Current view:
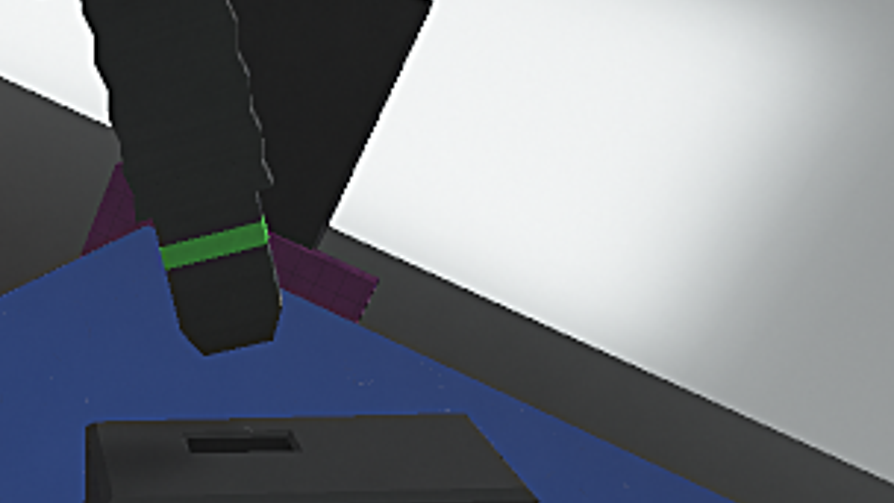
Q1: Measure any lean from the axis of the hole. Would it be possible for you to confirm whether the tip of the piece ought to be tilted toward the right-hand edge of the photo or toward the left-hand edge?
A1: It ought to be tilted toward the left-hand edge.
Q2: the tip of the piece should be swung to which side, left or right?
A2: left
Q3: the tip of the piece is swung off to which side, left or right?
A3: right
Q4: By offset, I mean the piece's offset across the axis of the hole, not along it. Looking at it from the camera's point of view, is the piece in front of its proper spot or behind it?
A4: behind
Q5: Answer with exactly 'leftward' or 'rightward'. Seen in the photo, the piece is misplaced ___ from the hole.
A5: leftward
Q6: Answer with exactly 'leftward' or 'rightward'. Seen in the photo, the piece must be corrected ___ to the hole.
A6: rightward
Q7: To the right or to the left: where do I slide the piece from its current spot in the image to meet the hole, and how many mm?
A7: To the right, 0.8 mm
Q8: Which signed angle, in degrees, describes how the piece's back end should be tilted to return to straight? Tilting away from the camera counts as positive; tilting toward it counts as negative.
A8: -5°
